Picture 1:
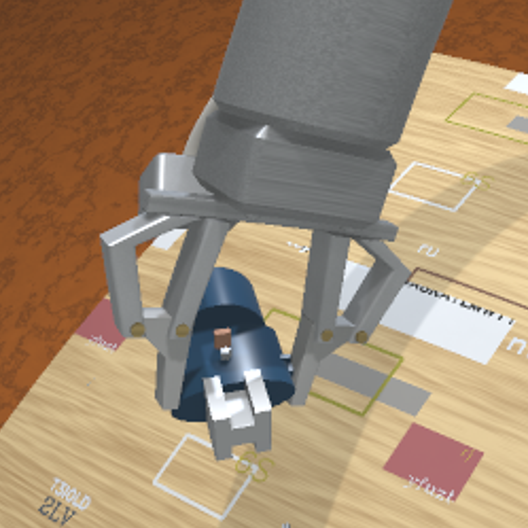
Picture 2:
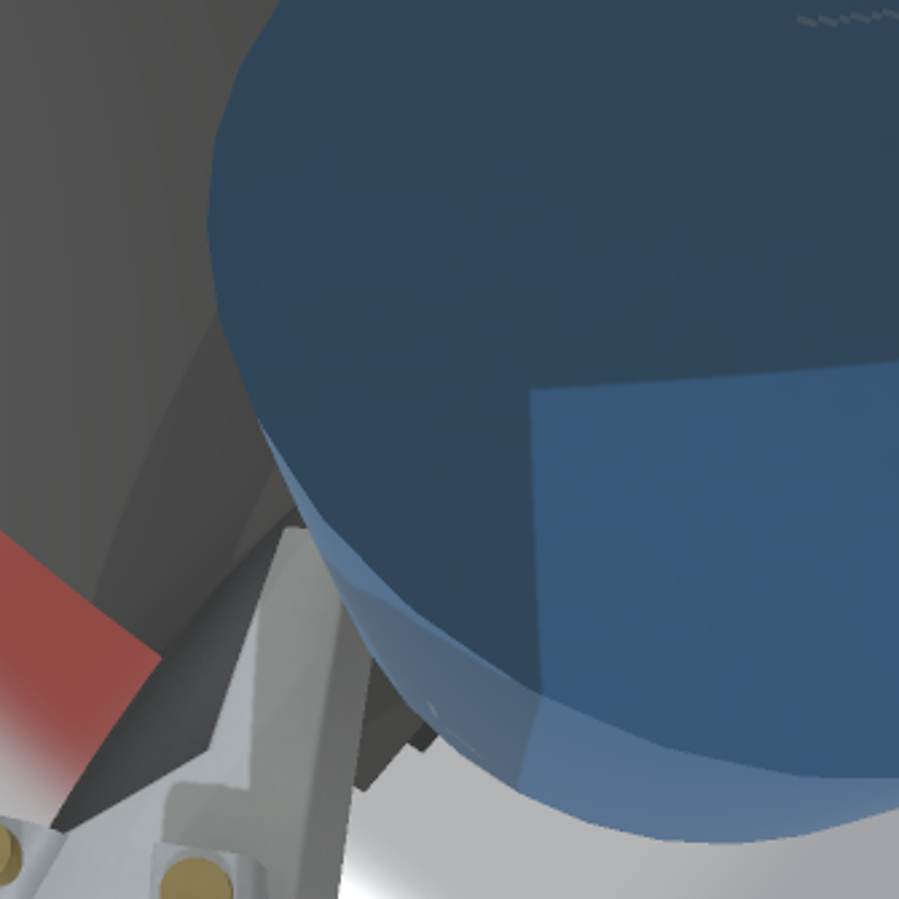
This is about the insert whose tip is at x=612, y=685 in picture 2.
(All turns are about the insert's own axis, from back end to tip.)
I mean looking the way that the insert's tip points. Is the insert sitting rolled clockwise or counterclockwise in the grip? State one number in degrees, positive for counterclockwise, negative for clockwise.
-19
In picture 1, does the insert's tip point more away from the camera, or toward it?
toward
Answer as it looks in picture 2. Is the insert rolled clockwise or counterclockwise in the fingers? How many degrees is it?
clockwise, 19°
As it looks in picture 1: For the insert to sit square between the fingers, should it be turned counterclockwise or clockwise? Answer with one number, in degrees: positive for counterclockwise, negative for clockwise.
-19
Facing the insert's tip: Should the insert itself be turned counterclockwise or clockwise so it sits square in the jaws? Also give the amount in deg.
clockwise, 19°
